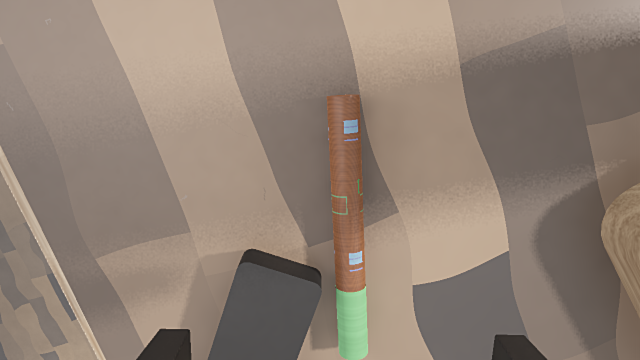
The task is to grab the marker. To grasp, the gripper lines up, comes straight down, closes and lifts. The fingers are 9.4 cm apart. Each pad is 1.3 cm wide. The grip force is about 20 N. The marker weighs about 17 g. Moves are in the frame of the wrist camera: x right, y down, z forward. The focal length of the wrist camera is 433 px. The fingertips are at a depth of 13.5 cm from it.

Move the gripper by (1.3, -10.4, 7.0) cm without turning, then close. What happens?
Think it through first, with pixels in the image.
Open fingertips: (262, 70) and (460, 75)
Their height above the table: 1.0 cm
Way in: clear.
Between the pads: nothing. They close 0.4 cm to the side of it.
Answer: The fingers miss it, and close on air.

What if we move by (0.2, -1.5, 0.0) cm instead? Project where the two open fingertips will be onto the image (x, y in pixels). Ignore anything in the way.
(199, 298) and (500, 304)

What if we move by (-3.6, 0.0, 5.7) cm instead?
(148, 298) and (361, 302)
